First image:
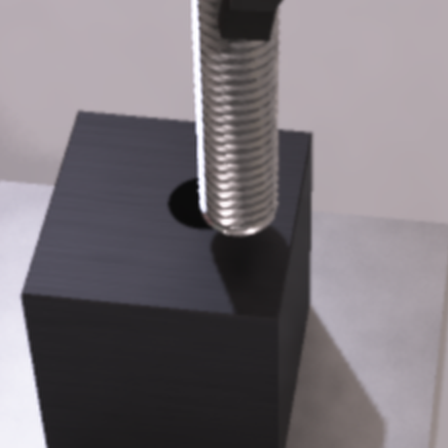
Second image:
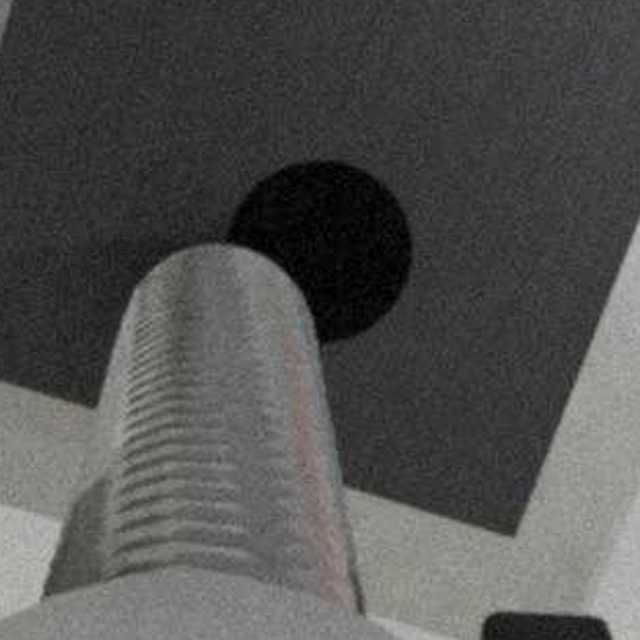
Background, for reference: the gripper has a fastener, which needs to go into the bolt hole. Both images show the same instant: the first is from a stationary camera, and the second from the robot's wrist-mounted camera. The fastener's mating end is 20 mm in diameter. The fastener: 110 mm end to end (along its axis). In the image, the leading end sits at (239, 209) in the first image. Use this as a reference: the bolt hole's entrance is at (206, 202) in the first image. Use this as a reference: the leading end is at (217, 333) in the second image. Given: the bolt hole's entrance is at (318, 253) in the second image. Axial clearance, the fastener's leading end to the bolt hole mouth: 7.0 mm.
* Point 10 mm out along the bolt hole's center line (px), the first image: (205, 174)
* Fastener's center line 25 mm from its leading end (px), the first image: (238, 139)
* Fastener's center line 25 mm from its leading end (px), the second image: (213, 406)
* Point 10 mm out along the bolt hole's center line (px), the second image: (330, 273)
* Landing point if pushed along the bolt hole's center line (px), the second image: (213, 316)
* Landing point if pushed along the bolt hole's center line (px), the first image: (239, 229)
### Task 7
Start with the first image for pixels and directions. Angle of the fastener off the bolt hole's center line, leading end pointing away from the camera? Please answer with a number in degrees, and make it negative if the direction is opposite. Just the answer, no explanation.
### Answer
4
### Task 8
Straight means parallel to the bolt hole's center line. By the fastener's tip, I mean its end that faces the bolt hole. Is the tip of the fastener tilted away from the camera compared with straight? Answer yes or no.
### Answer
yes
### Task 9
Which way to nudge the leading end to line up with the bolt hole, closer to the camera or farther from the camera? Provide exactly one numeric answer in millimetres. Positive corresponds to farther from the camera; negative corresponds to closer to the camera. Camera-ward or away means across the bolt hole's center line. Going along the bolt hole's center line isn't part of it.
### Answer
10.3
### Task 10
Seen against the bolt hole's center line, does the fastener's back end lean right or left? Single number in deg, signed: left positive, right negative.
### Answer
0
